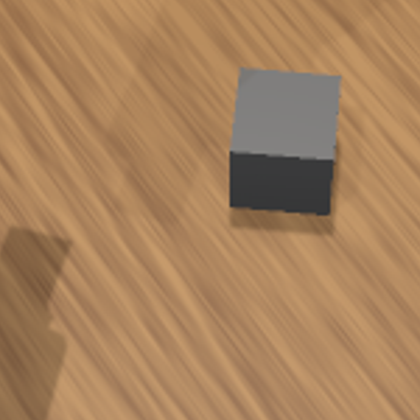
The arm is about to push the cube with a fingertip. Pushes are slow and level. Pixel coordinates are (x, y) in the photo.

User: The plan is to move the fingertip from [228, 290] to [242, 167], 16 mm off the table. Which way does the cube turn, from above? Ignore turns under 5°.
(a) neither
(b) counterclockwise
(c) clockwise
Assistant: c
